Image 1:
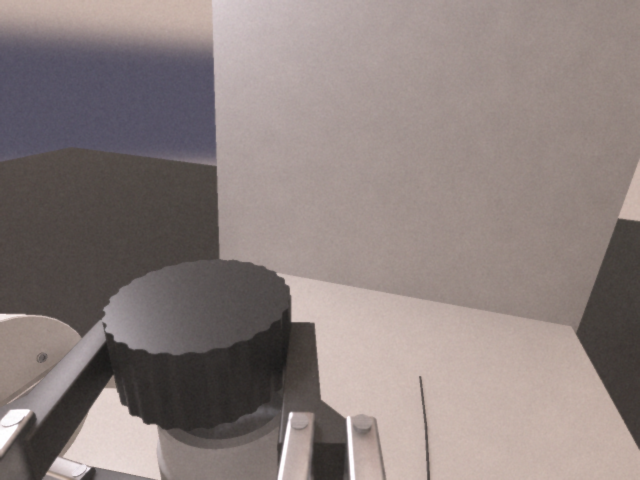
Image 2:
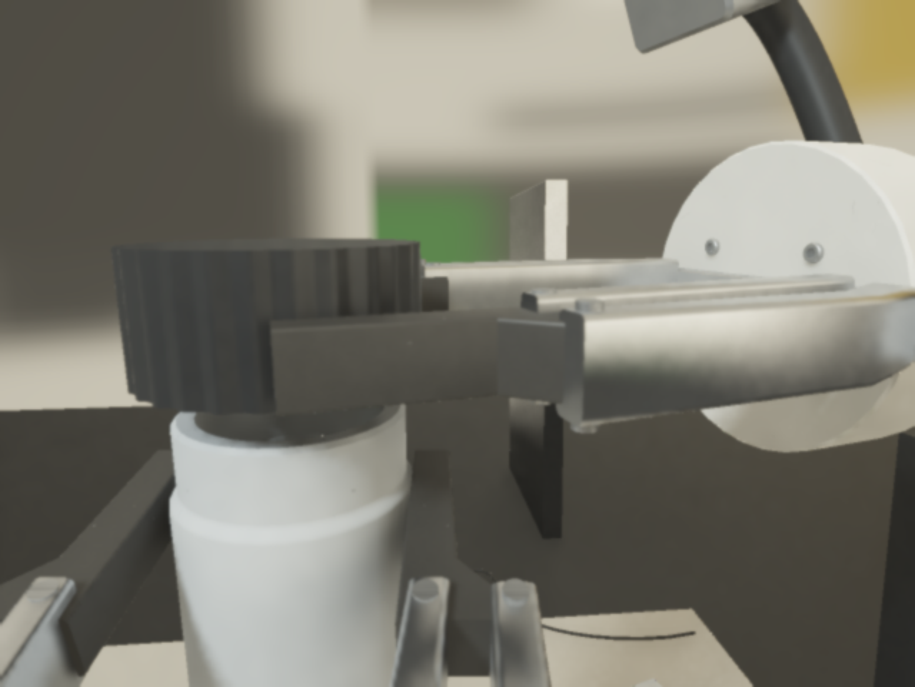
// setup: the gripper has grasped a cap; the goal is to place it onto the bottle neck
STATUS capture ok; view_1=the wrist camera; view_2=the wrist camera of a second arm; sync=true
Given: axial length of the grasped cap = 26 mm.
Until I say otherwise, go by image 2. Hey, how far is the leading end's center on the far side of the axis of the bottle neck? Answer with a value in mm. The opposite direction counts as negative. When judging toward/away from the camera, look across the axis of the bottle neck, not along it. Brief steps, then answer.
Image 2: leading end at (284, 369), bottle neck at (293, 406)
Image 1: leading end at (208, 363), bottle neck at (230, 390)
Let g be the gap along the axis, d the offset away from image 2's camera, and s the offset to the right in image 2
s ≈ -1.4 mm
In image 2 it looks 7.9 mm out along the axis: 0.95 g + 0.31 d = 7.9
In image 1 it looks -6.3 mm across the axis (right is positive): 0.95 d - 0.31 s = -6.3
Solving: g = 10.6 mm, d = -7.1 mm
So: -7.1
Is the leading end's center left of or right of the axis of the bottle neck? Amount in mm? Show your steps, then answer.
Leading end at (284, 369), bottle neck at (293, 406)
Gap along the axis ≈ 10.7 mm
Pushed straight on, it lands at (287, 417)
Its miss has a component of 6.6 px left
Scale that way ≈ 4.71 px/mm
Offset = 6.6 / 4.71 = 1.4 mm
So: Left, 1.4 mm
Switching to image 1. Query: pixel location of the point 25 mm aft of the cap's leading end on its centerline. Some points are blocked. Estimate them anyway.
(202, 301)
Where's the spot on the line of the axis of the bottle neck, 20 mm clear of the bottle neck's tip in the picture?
(225, 344)
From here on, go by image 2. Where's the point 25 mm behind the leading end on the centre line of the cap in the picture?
(277, 250)
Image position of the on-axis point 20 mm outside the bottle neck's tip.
(288, 320)
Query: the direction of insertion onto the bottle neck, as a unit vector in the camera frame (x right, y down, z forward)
[0.00, 0.98, 0.20]
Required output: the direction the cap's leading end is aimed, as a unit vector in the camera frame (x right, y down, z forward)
[0.00, 0.98, 0.20]
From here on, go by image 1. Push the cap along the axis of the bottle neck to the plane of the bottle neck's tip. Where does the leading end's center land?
(211, 387)
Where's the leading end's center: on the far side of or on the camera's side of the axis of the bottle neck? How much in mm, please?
Far side, 3.7 mm
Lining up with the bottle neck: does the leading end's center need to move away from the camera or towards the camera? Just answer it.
Towards
